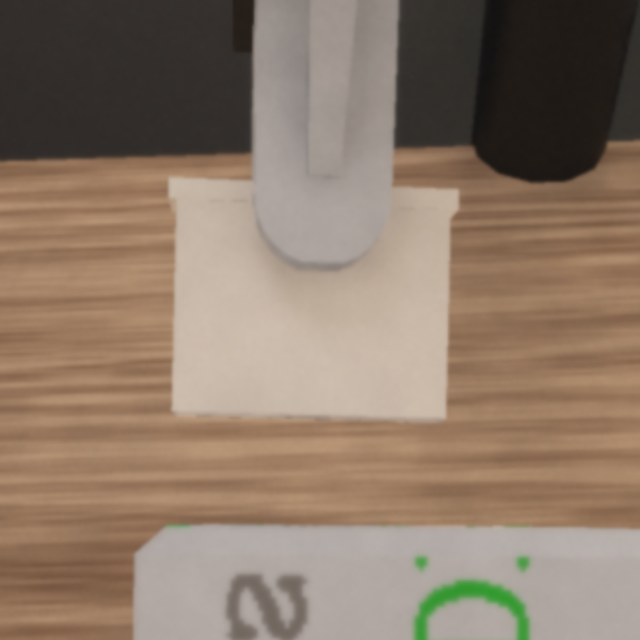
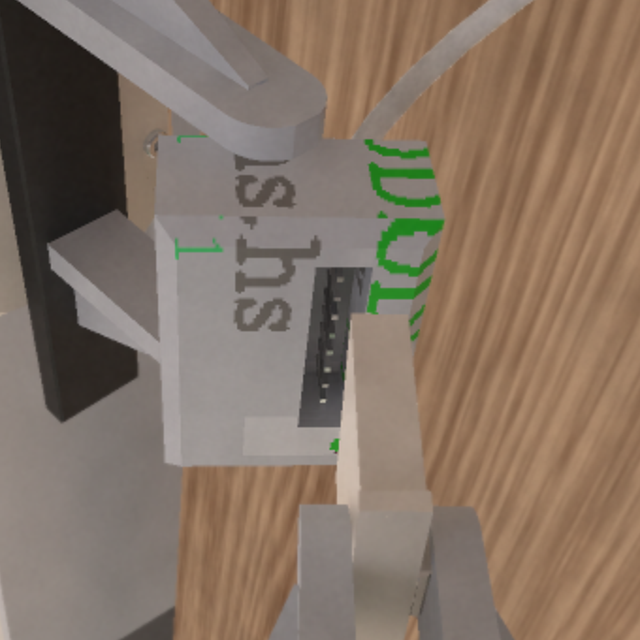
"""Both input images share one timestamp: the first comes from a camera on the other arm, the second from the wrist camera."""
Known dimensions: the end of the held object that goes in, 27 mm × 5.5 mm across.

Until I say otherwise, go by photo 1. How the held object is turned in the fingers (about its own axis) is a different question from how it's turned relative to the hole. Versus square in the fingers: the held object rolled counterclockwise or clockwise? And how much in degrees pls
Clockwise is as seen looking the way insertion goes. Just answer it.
0.0 degrees

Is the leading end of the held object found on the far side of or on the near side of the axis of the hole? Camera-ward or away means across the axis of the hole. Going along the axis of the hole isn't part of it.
Far side

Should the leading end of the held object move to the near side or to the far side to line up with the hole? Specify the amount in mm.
Near side, 2.3 mm

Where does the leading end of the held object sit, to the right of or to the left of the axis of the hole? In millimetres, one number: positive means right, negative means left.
-4.8

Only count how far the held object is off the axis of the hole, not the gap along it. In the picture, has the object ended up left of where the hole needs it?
Yes

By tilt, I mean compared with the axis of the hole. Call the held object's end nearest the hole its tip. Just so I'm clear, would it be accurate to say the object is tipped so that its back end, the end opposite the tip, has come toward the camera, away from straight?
Yes

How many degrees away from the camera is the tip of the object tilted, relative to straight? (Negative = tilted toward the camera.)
3.3°

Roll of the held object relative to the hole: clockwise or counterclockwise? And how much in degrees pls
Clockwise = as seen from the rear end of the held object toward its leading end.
Counterclockwise, 2.6 degrees

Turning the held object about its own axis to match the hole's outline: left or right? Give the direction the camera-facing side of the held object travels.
Left
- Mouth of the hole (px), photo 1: (355, 526)
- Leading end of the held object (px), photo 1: (308, 419)
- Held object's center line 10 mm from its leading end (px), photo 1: (310, 320)
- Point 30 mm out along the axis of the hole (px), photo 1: (357, 224)
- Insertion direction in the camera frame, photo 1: [-0.01, 1.00, -0.05]
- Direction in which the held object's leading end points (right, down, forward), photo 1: [-0.02, 1.00, 0.01]
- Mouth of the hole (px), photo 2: (332, 353)
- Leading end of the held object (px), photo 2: (368, 399)
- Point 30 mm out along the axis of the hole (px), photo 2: (358, 585)
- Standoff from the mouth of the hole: 10.7 mm
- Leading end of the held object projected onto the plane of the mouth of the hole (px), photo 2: (358, 326)
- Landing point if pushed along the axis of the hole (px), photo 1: (307, 525)
